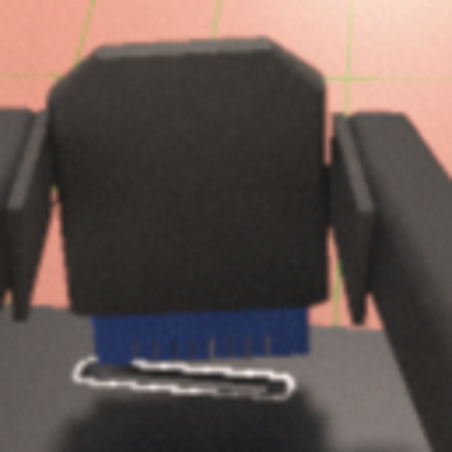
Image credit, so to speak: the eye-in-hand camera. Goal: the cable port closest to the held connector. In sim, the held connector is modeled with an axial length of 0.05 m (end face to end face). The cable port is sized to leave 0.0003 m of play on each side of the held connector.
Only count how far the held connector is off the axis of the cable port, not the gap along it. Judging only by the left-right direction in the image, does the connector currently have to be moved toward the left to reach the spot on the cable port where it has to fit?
Yes

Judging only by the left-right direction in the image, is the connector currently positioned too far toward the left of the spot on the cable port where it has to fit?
No

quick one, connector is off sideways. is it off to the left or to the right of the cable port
to the right

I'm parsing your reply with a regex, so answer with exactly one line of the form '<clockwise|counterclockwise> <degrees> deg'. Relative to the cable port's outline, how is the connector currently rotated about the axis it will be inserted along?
counterclockwise 11.3 deg

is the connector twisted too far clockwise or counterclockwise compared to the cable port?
counterclockwise

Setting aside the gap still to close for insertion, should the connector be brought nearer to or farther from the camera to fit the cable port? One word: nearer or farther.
farther

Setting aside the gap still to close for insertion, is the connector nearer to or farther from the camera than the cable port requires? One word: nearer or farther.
nearer
